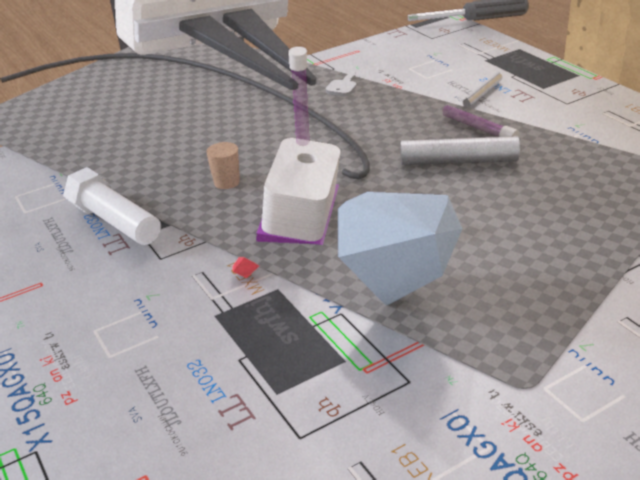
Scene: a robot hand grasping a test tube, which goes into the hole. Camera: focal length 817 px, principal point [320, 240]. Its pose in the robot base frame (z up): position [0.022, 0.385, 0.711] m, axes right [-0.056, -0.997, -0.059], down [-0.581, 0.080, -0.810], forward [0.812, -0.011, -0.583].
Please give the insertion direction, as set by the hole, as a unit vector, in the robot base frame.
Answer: [0.03, 0.16, -0.99]

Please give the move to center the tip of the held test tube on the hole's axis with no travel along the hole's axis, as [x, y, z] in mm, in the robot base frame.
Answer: [-4.6, -3.2, -0.7]

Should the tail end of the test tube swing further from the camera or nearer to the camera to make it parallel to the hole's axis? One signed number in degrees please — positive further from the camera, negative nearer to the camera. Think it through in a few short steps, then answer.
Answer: If it were straight, the test tube would be seen about 60° from end-on
It's seen about 56° from end-on
Its tail end leans 60 - 56 = 4° nearer to the camera, so its tip points further from the camera
Answer: 4

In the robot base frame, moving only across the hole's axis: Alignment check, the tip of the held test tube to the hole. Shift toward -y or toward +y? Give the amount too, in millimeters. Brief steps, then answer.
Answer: Move to the right ≈ 3.6 mm, along [-0.09, -0.98, -0.16]
Move further from the camera ≈ -4.3 mm, along [1.00, -0.09, 0.02]
y: 3.6 × -0.98 + -4.3 × -0.09 = -3.1 mm
Answer: -y, 3.1 mm

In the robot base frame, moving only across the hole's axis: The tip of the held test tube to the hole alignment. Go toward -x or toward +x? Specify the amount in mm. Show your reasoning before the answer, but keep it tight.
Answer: Move to the right ≈ 3.6 mm, along [-0.09, -0.98, -0.16]
Move further from the camera ≈ -4.3 mm, along [1.00, -0.09, 0.02]
x: 3.6 × -0.09 + -4.3 × 1.0 = -4.6 mm
Answer: -x, 4.6 mm

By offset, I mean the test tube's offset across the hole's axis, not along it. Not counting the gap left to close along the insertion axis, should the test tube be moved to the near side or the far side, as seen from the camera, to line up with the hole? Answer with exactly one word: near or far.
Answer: near

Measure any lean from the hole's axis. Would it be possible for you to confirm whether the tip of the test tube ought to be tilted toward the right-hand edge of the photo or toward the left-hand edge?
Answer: It ought to be tilted toward the left-hand edge.
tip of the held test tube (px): [302, 142]
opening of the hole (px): [306, 158]
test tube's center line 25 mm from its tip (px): [301, 111]
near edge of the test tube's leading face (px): [302, 146]
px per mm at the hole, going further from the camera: 0.8
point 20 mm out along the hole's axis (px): [309, 133]
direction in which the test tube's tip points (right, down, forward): [0.03, 0.75, 0.66]
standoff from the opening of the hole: 9.4 mm
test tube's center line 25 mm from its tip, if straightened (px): [306, 110]
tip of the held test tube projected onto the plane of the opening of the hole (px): [301, 154]
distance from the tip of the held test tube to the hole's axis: 5.6 mm
